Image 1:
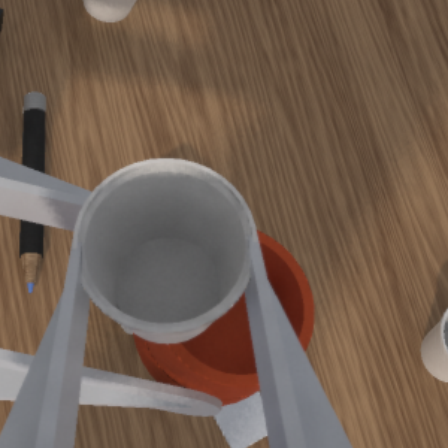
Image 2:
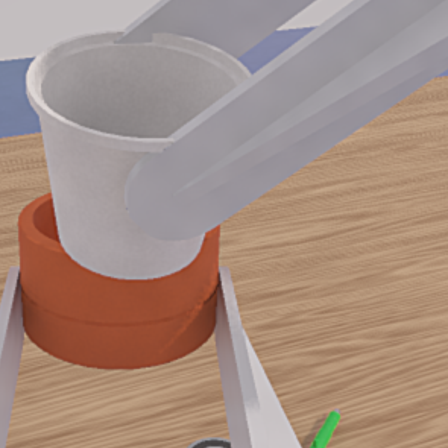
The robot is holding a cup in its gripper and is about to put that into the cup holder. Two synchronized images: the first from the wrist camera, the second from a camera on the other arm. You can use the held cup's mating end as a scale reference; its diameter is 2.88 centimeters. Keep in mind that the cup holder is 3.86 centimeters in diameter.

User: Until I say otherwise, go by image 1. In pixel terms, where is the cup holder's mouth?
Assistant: x=235, y=302

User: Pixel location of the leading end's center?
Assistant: x=167, y=288

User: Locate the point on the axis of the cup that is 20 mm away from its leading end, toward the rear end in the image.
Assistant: x=166, y=262

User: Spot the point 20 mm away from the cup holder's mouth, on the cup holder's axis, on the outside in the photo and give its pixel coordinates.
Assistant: x=260, y=278

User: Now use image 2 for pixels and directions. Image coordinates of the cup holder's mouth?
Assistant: x=119, y=215

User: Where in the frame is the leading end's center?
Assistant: x=130, y=232

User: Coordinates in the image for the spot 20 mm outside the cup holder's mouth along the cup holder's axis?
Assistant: x=118, y=128

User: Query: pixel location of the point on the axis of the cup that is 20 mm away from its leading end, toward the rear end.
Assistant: x=137, y=148

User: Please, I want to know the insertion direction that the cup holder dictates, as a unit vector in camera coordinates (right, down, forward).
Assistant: [0.00, 0.92, 0.39]

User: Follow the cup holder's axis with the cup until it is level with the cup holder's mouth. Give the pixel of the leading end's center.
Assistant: x=130, y=251

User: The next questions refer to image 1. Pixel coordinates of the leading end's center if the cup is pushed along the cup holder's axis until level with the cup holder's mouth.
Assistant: x=163, y=293

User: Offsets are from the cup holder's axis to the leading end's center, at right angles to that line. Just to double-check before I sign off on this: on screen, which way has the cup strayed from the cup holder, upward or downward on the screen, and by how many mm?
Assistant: Upward, 1 mm

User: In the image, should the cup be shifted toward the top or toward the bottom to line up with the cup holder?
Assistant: Toward the bottom

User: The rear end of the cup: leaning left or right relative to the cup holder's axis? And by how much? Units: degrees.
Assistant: 14.9° left
